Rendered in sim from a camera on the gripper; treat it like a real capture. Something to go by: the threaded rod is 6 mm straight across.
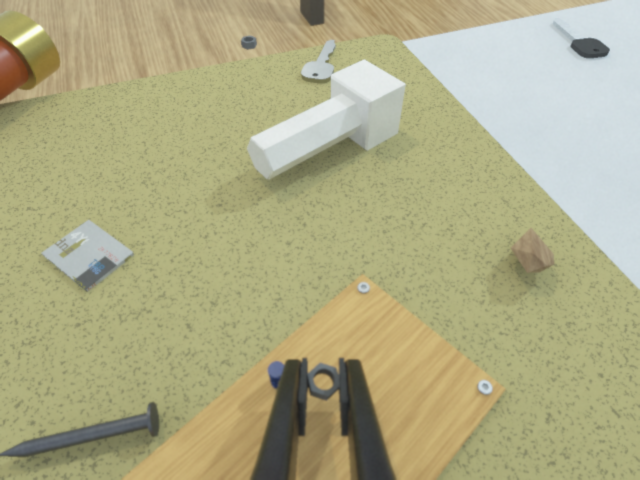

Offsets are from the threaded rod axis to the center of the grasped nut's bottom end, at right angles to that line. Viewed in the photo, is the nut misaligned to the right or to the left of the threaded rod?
Right
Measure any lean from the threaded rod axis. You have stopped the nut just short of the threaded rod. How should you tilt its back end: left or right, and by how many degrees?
Left, 6°
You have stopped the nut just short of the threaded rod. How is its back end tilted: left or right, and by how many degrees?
Right, 6°
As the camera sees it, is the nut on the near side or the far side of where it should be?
the near side
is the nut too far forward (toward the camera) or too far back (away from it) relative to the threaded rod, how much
too far forward, 7.6 mm
